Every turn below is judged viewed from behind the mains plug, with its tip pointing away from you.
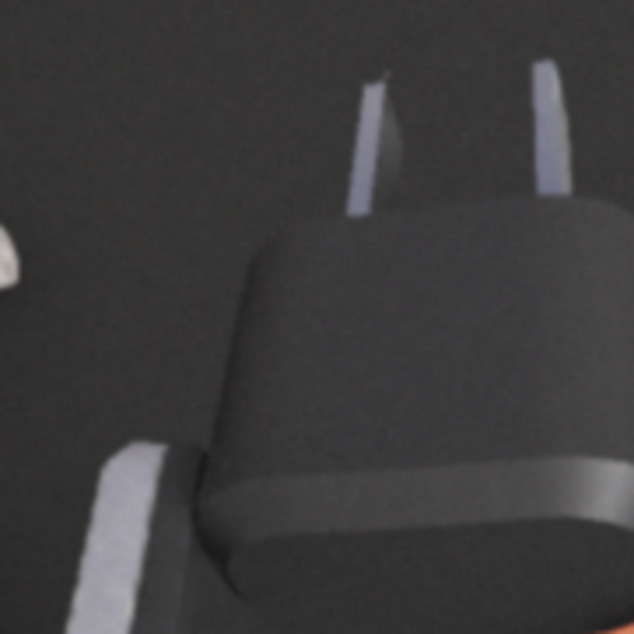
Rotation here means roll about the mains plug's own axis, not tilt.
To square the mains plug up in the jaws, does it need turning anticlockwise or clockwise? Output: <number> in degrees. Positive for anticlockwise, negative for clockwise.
-11
